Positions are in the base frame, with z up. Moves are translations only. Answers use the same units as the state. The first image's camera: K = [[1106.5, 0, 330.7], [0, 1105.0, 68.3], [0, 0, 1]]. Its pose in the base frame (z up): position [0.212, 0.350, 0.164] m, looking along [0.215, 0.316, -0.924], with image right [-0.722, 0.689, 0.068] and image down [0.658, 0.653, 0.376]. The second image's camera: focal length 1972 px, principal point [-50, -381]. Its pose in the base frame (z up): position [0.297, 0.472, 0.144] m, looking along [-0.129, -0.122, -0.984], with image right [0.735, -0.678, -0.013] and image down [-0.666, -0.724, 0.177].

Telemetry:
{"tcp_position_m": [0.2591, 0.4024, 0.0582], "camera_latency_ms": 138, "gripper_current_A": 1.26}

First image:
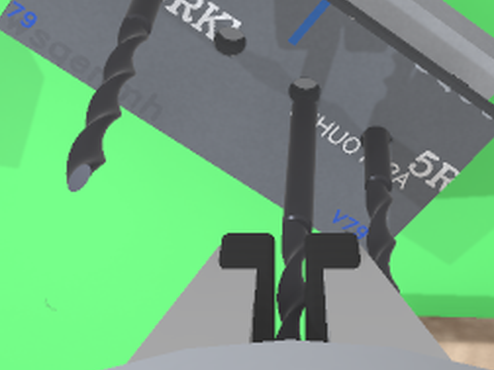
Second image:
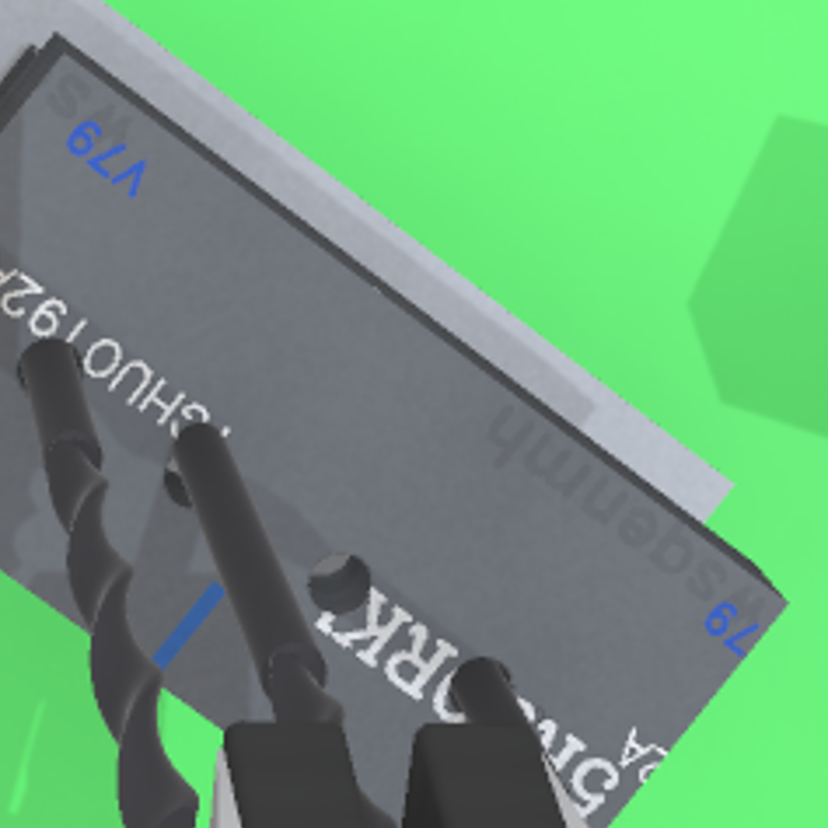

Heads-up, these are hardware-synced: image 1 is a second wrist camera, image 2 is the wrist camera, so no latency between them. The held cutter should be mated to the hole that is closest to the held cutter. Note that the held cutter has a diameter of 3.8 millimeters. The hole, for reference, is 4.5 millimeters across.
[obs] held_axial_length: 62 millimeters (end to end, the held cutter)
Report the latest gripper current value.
1.26 A
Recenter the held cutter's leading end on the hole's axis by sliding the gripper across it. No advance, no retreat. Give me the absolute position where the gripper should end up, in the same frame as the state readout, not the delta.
[0.2574, 0.4007, 0.0584]
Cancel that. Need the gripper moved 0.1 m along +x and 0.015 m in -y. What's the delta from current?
[0.1000, -0.0150, 0.0000]
